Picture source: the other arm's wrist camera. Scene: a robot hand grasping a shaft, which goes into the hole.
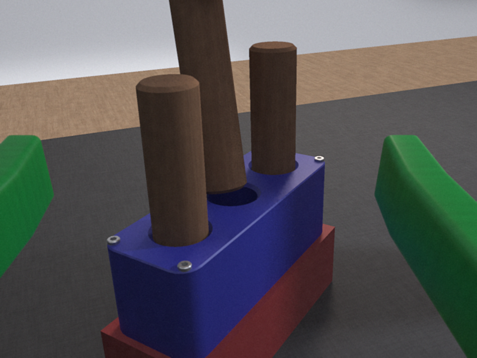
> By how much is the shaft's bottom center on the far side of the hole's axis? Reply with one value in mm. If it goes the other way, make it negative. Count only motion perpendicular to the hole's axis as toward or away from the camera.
-1.0
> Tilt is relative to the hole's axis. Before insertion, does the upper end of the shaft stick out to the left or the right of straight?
left
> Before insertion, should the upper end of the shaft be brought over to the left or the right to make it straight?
right
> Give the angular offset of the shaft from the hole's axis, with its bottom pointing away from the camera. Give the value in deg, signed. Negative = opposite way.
-12
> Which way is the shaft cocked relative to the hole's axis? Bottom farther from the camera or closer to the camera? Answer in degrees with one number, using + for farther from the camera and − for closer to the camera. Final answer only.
-12
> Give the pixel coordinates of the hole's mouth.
(232, 193)
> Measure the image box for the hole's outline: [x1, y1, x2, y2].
[207, 182, 257, 204]
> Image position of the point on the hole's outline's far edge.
(232, 182)
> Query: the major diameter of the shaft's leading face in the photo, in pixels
42 px
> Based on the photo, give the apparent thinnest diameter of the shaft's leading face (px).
10 px
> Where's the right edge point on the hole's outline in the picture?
(257, 192)
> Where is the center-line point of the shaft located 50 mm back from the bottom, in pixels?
(210, 100)
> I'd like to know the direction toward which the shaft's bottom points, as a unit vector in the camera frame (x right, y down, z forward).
[0.13, 0.97, 0.21]
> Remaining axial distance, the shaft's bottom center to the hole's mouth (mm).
3.9 mm
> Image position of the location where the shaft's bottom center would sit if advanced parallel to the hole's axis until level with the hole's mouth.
(223, 194)
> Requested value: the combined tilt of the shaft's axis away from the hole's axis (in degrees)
13°
